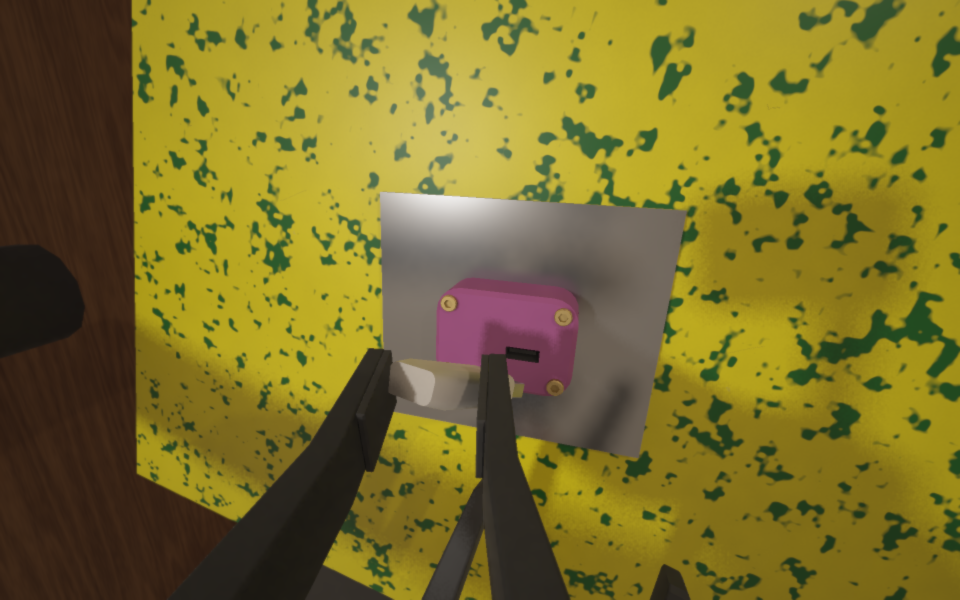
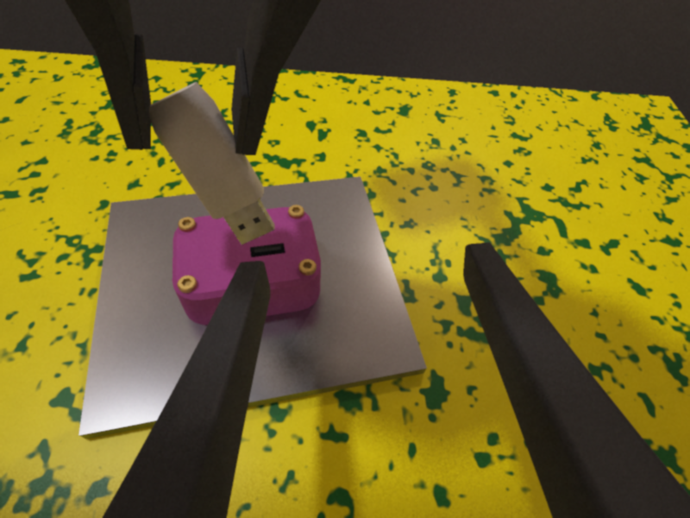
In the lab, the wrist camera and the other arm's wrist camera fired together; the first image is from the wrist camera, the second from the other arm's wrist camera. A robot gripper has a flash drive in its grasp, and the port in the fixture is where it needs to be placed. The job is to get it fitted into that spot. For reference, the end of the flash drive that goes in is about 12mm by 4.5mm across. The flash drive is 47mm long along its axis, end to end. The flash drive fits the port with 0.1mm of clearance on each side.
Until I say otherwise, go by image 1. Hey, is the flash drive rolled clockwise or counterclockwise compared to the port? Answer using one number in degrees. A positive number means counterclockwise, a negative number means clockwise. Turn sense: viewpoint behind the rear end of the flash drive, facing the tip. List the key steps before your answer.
Across its tip, its midline runs from (506, 392) to (509, 379)
Matched to the port, that would run from (506, 392) to (509, 379)
So it's rolled about 0°
=> 0

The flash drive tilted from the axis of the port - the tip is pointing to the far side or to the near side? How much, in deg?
Far side, 19 deg

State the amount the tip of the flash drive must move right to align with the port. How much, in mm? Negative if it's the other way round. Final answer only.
+1.1

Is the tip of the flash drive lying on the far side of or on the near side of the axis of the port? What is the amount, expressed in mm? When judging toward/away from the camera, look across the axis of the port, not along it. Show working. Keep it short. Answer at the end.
Image 1: tip at (507, 385), port at (522, 354)
Image 2: tip at (258, 234), port at (267, 250)
Let g be the gap along the axis, d the offset away from image 1's camera, and s the offset to the right in image 1
s ≈ -1.1 mm
In image 1 it looks 11.2 mm out along the axis: 0.42 g + 0.91 d + 0.01 s = 11.2
In image 2 it looks 5.3 mm out along the axis: 0.62 g - 0.77 d - 0.18 s = 5.3
Solving: g = 15.0 mm, d = 5.4 mm
=> Far side, 5.4 mm

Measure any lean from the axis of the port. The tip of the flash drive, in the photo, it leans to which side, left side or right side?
right

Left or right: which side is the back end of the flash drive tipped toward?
Left

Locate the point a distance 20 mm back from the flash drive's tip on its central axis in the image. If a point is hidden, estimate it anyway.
(474, 384)

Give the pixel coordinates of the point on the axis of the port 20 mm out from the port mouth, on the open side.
(513, 380)

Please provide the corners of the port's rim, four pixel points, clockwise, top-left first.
(505, 346), (539, 350), (538, 363), (504, 358)

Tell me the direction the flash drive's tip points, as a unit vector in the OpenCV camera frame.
[0.54, 0.19, 0.82]

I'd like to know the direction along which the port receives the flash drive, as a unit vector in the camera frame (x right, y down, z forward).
[0.24, -0.27, 0.93]

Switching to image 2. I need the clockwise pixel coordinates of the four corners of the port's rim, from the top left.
(249, 247), (283, 242), (285, 253), (251, 257)

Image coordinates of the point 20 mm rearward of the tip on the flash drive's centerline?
(225, 182)

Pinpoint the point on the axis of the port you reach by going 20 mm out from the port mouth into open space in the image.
(262, 212)

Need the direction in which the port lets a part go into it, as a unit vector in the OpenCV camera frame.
[-0.06, 0.60, 0.80]

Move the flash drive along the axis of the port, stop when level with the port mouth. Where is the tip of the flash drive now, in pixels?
(262, 262)

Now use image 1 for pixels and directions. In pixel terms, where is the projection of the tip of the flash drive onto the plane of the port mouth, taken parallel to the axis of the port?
(514, 366)

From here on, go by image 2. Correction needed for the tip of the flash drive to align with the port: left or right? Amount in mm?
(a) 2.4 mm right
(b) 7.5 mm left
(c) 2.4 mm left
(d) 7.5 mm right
a

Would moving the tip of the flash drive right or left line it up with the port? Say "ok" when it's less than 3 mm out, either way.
ok

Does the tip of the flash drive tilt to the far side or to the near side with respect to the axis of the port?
Near side

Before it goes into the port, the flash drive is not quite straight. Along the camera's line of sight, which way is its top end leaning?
Away from the camera

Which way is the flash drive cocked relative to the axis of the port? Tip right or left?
Right
